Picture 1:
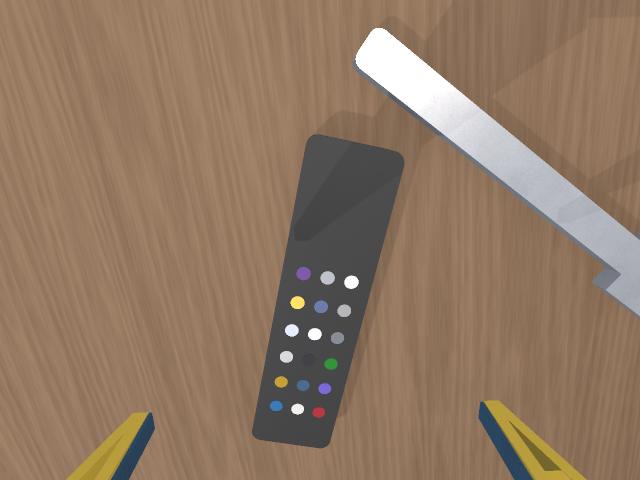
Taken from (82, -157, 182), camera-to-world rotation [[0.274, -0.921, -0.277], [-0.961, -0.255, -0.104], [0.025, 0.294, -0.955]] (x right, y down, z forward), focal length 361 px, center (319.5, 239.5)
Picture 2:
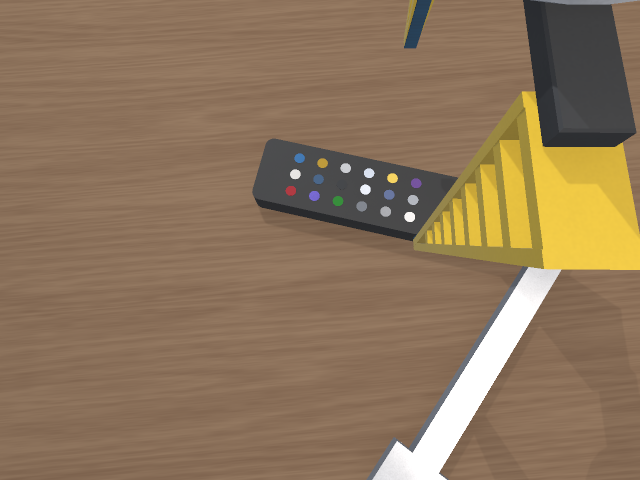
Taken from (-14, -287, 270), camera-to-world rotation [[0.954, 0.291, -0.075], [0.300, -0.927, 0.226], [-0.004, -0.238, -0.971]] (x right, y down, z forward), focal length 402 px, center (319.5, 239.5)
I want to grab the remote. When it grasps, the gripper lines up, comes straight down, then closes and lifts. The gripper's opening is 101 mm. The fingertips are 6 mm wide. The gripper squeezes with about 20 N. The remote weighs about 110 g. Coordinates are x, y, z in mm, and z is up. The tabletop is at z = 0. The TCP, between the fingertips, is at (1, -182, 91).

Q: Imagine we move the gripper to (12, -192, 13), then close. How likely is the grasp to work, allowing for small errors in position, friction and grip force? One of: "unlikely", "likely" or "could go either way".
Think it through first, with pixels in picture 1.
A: Open fingertips: (239, 289) and (436, 284)
Their height above the table: 13 mm
Way in: clear.
The fingers overlap it by 6 mm from their tips.
Width at the pads: 47 mm
Once gripped, the pads press on it about 15° from head-on.
Weight: about 110 g
Center of mass: (319, 305), 12 mm horizontally from the middle of where it's gripped
The pads can hold that.
Answer: likely

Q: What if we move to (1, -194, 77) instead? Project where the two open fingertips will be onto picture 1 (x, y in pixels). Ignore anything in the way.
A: (205, 397) and (494, 388)

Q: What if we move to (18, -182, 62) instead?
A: (193, 325) and (464, 317)
